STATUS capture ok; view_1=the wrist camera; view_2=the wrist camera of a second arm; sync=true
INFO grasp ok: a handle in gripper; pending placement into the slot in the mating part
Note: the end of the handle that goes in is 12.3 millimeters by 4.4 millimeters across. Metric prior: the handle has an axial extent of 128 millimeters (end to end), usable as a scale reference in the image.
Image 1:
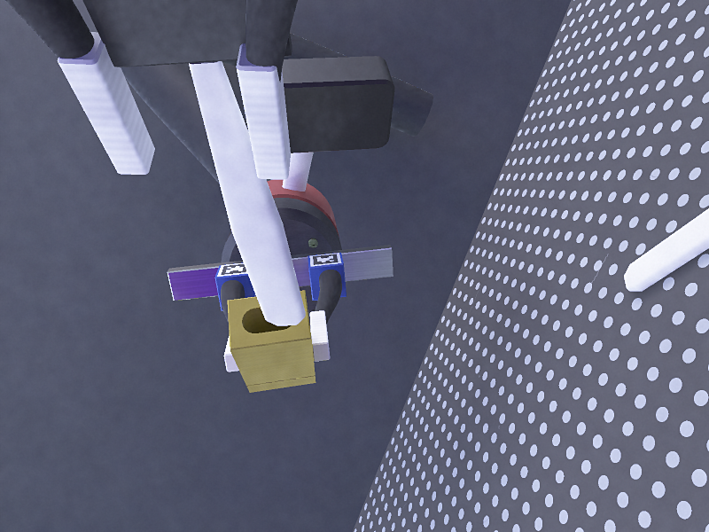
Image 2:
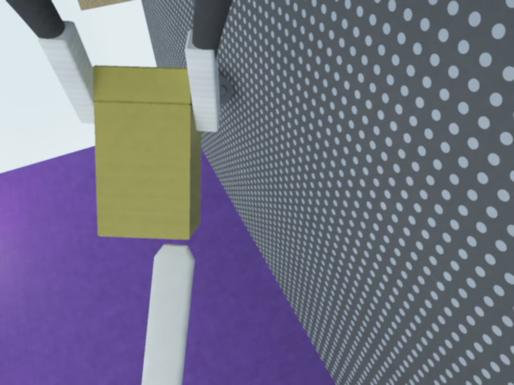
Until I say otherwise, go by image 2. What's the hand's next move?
Tilt the handle's rear end 6° right and 6° to the far side, pivoting on its leading end. Turn it 8° counterclockwise, as seen from its rear end. Move the handle 7 mm left and 3 mm to the near side. Then push it straight in.
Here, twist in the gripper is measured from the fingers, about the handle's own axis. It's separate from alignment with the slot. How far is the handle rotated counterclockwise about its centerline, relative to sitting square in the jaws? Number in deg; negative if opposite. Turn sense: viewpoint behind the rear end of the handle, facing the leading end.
2
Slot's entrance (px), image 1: (268, 318)
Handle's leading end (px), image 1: (287, 321)
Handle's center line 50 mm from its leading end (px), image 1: (252, 211)
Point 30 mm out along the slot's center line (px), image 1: (256, 272)
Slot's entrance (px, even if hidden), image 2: (152, 230)
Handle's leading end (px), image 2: (176, 245)
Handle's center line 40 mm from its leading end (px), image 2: (163, 371)
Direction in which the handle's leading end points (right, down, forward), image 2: [0.11, -0.99, -0.04]
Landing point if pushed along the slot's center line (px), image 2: (176, 227)
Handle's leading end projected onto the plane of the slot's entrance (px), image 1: (288, 329)
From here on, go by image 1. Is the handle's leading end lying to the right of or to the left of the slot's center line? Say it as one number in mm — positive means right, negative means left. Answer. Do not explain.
5
